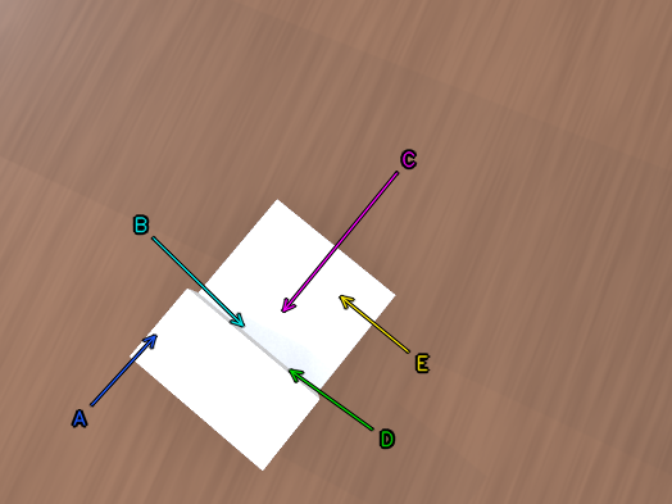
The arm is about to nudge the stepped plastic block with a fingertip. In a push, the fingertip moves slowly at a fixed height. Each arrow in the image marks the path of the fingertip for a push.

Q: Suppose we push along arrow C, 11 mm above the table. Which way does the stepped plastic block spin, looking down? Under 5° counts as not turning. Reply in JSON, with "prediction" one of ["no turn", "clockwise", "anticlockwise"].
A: {"prediction": "no turn"}
